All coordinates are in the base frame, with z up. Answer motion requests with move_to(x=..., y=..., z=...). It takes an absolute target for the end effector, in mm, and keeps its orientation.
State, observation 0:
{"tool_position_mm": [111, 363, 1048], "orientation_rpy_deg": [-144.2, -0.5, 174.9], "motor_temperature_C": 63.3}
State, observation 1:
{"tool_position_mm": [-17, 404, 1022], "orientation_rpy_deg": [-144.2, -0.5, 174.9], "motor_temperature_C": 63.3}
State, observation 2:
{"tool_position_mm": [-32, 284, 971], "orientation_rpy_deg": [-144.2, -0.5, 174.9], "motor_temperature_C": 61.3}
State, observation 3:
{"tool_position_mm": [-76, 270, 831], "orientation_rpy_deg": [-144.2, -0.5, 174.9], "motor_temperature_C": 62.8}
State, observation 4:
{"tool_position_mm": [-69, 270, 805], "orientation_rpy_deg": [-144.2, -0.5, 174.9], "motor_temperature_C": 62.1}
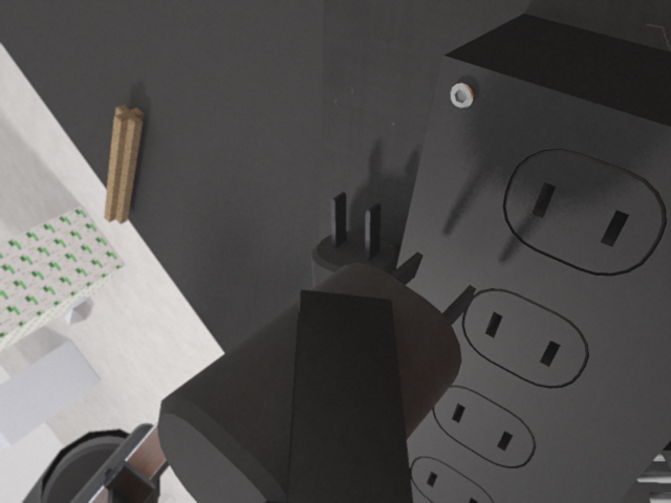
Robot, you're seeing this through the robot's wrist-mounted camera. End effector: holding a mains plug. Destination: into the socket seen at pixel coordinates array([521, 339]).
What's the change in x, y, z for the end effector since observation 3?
[7, 0, -26]
